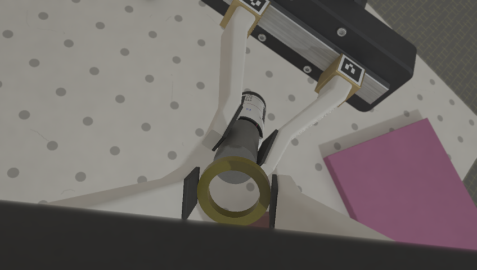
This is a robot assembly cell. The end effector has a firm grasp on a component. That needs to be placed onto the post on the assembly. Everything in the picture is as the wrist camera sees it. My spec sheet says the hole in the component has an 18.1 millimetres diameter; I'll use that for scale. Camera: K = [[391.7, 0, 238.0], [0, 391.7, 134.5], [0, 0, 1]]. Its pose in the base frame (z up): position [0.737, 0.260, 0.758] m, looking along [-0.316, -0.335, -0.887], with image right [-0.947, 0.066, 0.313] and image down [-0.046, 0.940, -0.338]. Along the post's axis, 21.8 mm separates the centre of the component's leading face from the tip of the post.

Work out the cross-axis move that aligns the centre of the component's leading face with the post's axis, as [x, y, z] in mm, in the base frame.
[2.1, 0.0, -1.1]

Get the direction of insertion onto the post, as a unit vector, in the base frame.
[-0.37, -0.62, -0.69]

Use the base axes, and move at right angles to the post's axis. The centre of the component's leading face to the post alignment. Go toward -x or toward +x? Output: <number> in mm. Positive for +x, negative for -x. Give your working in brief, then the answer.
Move to the right ≈ -2.2 mm, along [-0.93, 0.29, 0.24]
Move away from the viewer ≈ 0.8 mm, along [0.05, 0.73, -0.68]
x: -2.2 × -0.93 + 0.8 × 0.05 = 2.1 mm
Final answer: 2.1
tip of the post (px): [234, 164]
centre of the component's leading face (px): [234, 189]
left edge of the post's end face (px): [213, 159]
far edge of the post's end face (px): [229, 183]
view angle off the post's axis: 25 degrees
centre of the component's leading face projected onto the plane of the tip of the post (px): [240, 164]
